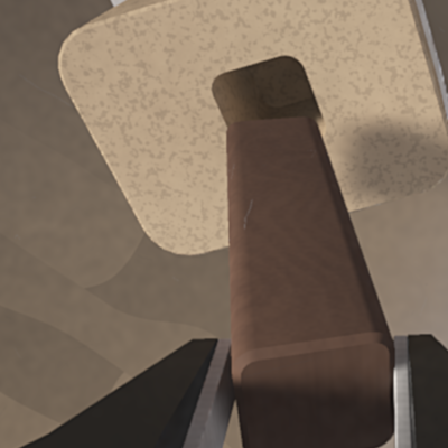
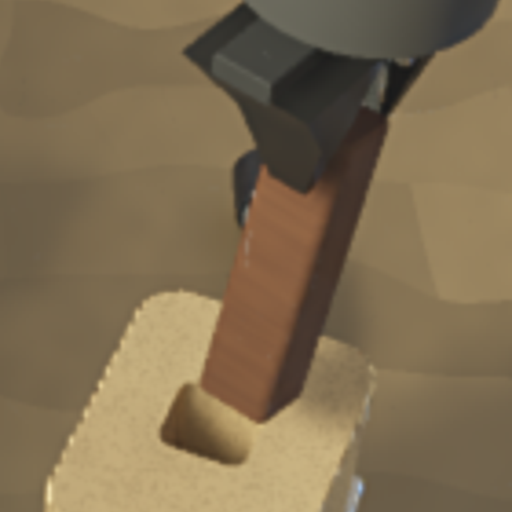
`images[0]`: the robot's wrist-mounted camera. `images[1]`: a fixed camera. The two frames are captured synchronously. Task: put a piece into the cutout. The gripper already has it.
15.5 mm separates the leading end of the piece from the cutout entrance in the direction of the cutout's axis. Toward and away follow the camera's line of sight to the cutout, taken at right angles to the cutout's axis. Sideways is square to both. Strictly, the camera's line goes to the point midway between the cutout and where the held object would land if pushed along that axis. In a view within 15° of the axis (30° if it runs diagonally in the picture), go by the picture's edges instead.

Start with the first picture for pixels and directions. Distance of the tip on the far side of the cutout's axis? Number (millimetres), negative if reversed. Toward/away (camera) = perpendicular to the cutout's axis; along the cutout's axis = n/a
5
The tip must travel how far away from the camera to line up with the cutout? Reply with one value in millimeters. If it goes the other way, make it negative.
-5
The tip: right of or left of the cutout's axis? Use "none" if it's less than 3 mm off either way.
right
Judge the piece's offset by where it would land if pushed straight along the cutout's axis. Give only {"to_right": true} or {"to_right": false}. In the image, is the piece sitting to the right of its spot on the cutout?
{"to_right": true}
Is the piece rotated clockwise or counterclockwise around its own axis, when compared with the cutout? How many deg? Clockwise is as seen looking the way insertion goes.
clockwise, 17 degrees
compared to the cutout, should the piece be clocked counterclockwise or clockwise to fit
counterclockwise
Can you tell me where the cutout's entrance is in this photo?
[269, 109]
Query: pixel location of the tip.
[275, 159]
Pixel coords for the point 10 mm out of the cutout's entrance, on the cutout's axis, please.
[263, 123]
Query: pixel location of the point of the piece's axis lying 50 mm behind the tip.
[295, 270]
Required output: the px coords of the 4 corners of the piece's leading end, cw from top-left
[229, 124], [313, 118], [318, 191], [238, 199]
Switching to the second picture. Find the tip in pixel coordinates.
[249, 391]
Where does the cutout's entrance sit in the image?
[213, 423]
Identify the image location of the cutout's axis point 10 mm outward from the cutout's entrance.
[217, 397]
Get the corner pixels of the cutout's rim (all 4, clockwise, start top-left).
[184, 376], [272, 406], [242, 471], [153, 441]
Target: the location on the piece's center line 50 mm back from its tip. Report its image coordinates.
[298, 233]
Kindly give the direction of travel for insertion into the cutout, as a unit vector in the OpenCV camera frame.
[-0.12, 0.65, 0.75]
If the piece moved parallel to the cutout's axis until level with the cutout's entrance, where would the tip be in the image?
[242, 430]
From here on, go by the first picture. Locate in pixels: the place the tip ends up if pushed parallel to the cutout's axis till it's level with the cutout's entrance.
[283, 135]
